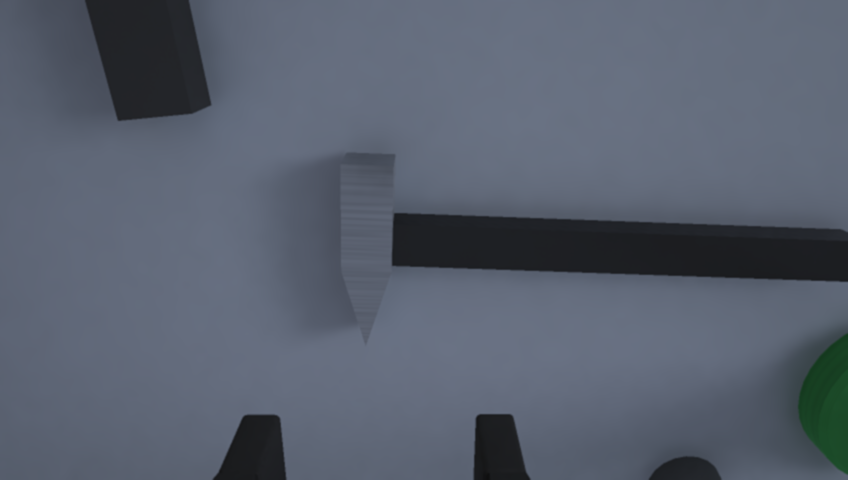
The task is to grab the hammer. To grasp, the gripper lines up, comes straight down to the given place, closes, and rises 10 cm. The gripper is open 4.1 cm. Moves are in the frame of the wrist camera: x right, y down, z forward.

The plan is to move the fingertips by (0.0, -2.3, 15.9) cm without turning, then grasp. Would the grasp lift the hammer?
No.

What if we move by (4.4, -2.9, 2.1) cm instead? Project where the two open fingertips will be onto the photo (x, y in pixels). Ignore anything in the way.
(479, 301) and (642, 301)

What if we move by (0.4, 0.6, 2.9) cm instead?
(326, 434) and (481, 433)

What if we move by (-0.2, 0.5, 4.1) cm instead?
(309, 416) and (454, 416)

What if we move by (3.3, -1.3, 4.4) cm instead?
(435, 350) and (577, 350)

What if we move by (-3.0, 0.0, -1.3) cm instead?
(113, 472) and (325, 471)

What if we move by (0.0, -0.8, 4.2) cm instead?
(318, 369) and (462, 369)

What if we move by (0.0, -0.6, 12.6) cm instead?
(353, 331) and (449, 331)

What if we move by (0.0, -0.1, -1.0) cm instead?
(272, 459) and (478, 458)
